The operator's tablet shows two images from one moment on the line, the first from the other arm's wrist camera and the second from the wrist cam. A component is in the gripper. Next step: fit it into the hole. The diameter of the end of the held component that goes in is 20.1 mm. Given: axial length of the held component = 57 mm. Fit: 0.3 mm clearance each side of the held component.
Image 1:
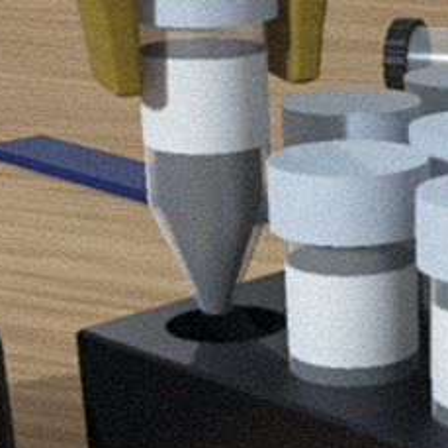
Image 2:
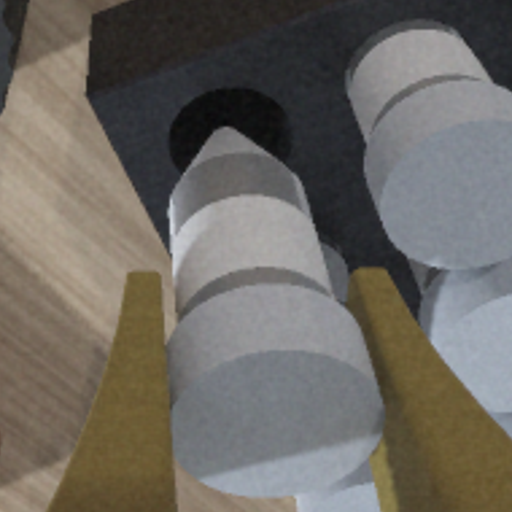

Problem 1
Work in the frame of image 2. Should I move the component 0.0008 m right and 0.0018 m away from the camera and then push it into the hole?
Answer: Yes. It's already straight, so go ahead.
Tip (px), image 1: [216, 309]
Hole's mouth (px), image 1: [226, 323]
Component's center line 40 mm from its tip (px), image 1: [202, 62]
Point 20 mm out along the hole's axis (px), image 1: [218, 204]
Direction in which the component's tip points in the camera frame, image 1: [0.00, 0.89, 0.46]
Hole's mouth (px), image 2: [230, 141]
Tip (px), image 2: [225, 140]
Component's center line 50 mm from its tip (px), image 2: [267, 378]
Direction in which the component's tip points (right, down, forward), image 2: [-0.02, -0.51, 0.86]
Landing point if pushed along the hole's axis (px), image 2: [224, 133]
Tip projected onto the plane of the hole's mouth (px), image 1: [217, 321]
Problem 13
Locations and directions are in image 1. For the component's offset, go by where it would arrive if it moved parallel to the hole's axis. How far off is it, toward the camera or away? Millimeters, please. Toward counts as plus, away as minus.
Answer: -1.3 mm
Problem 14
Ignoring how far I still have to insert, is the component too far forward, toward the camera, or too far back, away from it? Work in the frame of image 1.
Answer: It's too far back.
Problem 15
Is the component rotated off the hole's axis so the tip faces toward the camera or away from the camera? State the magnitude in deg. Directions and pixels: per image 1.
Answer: 0°
